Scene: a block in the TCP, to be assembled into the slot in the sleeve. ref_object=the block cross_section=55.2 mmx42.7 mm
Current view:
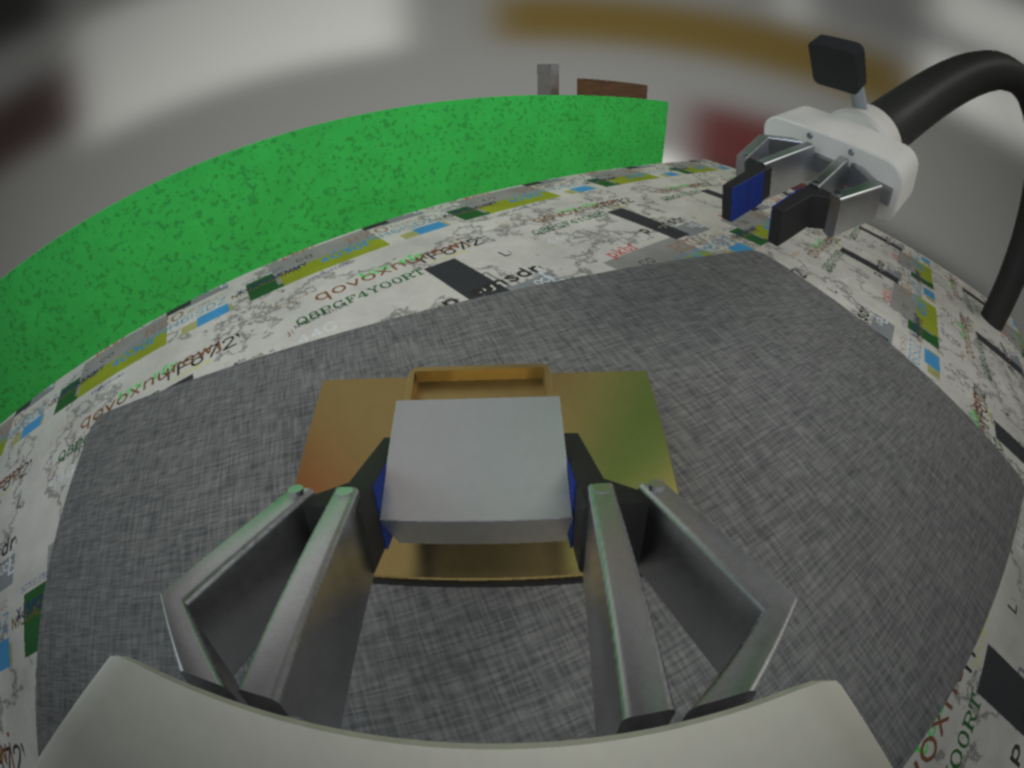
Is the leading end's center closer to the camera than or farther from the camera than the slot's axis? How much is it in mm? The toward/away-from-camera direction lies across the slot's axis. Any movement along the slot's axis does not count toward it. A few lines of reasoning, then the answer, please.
Leading end at [481, 486], slot at [477, 412]
Gap along the axis ≈ 12.7 mm
Pushed straight in, it lands at [483, 499]
Its miss has a component of 87.6 px closer to the camera
Scale that way ≈ 2.16 px/mm
Offset = 87.6 / 2.16 = 40.6 mm
=> Closer, 40.6 mm

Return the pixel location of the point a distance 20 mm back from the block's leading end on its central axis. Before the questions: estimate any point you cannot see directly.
[476, 460]

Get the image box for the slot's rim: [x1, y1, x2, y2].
[402, 367, 552, 463]

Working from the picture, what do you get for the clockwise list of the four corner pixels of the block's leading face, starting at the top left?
[410, 436], [554, 432], [564, 541], [399, 543]

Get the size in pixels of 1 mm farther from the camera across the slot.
1.9

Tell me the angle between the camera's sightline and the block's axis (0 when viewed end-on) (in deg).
25°

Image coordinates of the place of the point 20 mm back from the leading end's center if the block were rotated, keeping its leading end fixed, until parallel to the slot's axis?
[476, 460]

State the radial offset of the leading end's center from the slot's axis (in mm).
40.7 mm

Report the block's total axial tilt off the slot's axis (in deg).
0°
